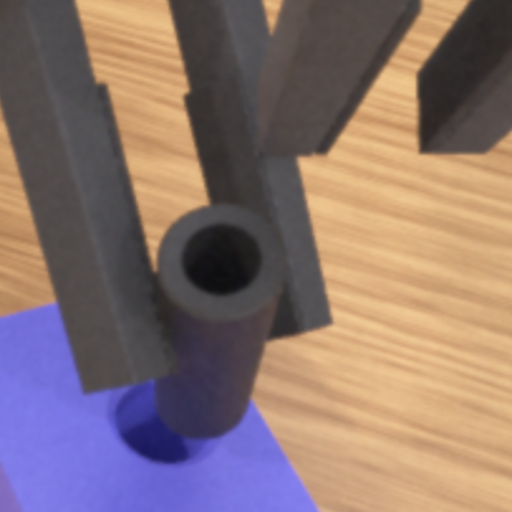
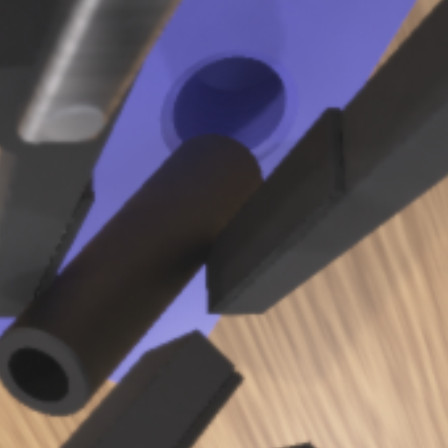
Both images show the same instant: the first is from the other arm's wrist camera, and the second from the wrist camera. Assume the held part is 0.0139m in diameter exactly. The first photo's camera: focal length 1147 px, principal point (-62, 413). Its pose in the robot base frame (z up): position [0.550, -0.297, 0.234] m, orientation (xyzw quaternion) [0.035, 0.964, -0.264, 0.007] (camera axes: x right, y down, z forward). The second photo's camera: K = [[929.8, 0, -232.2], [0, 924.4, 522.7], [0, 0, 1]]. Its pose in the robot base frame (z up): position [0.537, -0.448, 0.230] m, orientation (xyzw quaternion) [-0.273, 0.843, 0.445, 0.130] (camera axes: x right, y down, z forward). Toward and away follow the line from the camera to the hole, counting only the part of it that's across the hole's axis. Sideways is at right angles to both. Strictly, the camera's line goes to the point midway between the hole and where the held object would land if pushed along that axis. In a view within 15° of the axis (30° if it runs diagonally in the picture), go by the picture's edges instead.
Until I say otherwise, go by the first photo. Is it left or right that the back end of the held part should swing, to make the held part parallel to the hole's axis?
Right
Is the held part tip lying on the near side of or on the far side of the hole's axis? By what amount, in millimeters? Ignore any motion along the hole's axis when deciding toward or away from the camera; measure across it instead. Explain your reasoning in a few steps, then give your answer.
The first photo: tip at (201, 394), hole at (165, 415)
The second photo: tip at (213, 179), hole at (227, 114)
Let g be the gap along the axis, d the offset away from the first photo's camera, and s the offset to the right in the first photo
s ≈ 3.6 mm
In the first photo it looks 4.9 mm out along the axis: 0.58 g + 0.81 d - 0.01 s = 4.9
In the second photo it looks 8.7 mm out along the axis: 0.42 g - 0.41 d + 0.81 s = 8.7
Solving: g = 11.6 mm, d = -2.2 mm
Answer: 2.2 mm to the near side
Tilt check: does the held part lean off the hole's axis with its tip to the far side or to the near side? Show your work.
If it were straight, the held part would be seen about 37° from end-on
It's seen about 18° from end-on
Its back end leans 37 - 18 = 19° to the near side, so its tip points to the far side
Answer: Far side
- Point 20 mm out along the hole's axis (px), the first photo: (197, 340)
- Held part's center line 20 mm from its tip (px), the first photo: (208, 347)
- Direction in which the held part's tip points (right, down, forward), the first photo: [0.17, 0.29, 0.94]
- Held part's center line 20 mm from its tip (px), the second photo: (144, 255)
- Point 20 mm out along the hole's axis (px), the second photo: (215, 181)
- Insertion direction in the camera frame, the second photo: [0.37, -0.72, 0.59]
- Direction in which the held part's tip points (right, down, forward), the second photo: [0.65, -0.66, 0.38]
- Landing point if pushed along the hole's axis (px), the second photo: (219, 141)
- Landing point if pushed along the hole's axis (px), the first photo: (182, 435)
